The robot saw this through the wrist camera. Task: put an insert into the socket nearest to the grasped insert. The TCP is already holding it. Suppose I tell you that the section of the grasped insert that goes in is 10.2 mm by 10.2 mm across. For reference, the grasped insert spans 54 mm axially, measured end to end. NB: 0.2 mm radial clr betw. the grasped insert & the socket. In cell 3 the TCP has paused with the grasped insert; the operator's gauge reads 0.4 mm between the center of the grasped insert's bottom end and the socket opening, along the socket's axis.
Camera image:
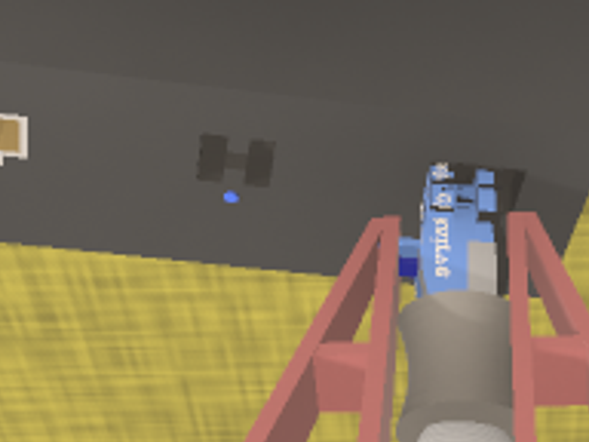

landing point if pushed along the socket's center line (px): [459, 185]

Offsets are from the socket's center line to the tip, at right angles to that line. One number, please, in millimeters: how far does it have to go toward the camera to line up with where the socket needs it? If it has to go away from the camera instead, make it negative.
-1.1 mm

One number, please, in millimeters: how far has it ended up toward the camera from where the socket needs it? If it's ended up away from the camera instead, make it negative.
+1.1 mm

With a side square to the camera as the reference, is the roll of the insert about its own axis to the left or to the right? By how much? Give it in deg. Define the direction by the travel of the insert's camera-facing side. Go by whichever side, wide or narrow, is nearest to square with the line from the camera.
right, 11 deg

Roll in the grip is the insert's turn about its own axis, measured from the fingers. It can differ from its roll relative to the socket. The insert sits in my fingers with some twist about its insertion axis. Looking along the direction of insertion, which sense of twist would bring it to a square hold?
Counterclockwise

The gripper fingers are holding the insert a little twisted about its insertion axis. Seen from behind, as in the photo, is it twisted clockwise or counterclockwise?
Clockwise
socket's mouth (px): [484, 189]
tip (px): [459, 187]

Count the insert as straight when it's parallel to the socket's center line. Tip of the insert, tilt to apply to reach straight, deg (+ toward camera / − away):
2°

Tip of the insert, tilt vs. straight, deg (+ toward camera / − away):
-2°

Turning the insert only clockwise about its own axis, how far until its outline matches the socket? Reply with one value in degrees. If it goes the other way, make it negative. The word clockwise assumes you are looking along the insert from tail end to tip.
+1

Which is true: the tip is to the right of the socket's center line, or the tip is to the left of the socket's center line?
left

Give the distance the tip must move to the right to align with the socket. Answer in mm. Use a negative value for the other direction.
+3.6
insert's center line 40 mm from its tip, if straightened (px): [463, 439]
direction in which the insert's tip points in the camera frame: [-0.02, -0.65, 0.76]
